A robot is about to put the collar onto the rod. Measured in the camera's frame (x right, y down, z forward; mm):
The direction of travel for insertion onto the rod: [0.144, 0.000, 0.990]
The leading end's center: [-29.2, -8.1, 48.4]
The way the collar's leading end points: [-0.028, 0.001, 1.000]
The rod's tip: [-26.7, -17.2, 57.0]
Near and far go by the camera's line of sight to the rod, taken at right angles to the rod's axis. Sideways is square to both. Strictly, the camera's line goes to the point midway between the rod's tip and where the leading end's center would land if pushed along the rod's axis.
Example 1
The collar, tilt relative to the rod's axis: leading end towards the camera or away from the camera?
away
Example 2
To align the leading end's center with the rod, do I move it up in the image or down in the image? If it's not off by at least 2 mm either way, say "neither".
up
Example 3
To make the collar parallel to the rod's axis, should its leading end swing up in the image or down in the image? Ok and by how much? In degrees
up, 3°
